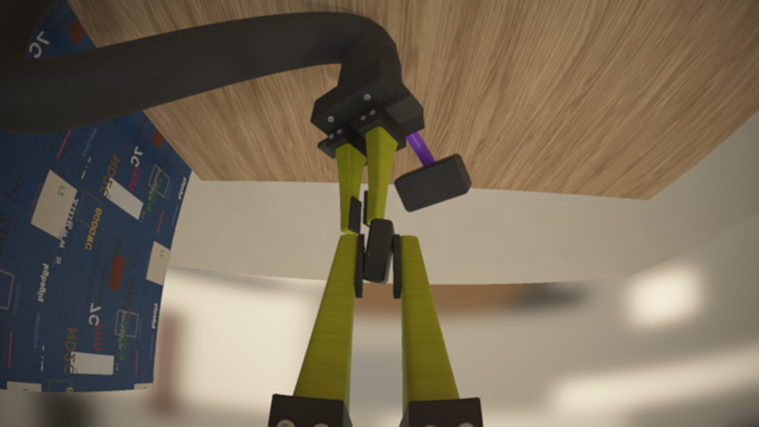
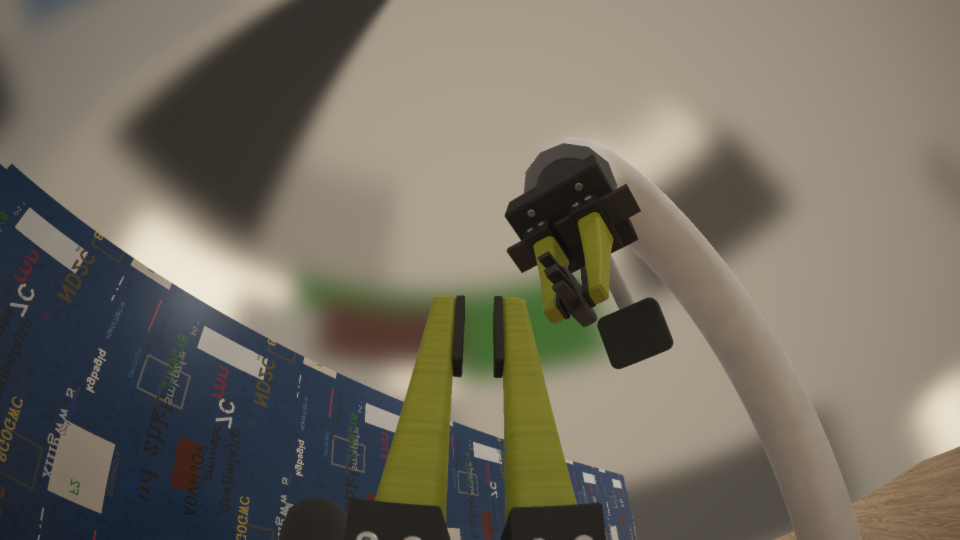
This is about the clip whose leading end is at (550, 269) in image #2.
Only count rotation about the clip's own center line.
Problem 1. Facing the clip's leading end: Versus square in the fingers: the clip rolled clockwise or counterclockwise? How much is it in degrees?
8 degrees counterclockwise
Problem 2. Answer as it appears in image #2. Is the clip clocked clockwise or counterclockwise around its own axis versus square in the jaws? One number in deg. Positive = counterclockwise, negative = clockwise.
+8
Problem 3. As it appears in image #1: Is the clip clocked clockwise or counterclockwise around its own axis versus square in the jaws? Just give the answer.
clockwise
